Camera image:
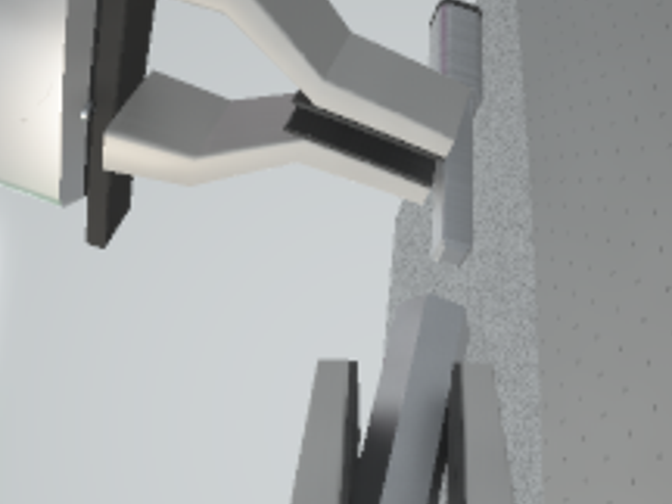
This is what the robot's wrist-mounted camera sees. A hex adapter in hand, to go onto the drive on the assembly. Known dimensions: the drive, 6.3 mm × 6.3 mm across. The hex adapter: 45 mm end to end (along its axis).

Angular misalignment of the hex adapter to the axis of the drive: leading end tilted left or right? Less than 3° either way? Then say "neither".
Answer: right
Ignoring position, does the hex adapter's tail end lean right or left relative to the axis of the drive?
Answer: left
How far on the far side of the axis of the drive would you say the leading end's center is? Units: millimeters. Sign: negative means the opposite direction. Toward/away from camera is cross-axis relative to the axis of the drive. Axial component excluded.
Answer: 6.4
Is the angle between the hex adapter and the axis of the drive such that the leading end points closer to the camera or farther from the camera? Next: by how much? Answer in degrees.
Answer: 0°
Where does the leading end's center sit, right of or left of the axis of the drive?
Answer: left
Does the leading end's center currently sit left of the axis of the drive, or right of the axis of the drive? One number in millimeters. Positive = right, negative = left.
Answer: -3.0
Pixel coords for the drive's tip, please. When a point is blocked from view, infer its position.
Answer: (451, 256)
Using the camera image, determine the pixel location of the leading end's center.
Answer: (434, 316)
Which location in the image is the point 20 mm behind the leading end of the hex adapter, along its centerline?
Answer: (415, 405)
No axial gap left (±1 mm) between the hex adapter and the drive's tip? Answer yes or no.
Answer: no
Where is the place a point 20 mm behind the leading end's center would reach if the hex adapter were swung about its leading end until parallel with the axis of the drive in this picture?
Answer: (430, 406)
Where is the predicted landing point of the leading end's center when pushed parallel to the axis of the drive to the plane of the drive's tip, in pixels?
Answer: (435, 278)
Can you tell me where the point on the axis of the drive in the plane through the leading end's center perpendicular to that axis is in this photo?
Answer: (451, 295)
